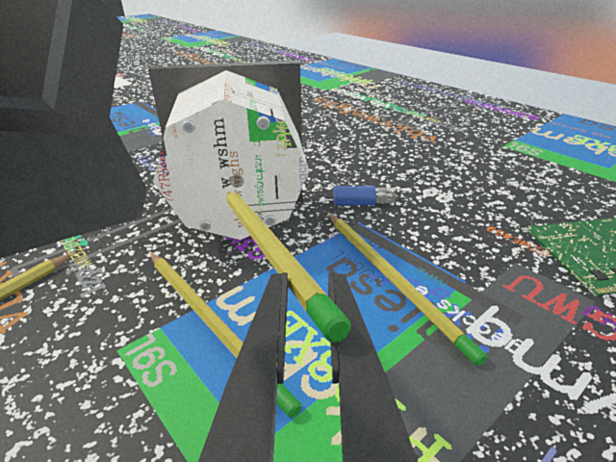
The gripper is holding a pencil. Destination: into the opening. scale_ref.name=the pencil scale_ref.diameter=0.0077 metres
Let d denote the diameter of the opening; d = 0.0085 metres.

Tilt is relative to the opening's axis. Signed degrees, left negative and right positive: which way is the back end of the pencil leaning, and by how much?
+12°
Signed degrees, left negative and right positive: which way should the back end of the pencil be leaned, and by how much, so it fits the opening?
-12°
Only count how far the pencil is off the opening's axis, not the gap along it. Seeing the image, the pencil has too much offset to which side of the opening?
The left
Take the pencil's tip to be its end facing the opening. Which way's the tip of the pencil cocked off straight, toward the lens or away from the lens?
Away
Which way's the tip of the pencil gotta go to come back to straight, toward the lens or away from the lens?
Toward
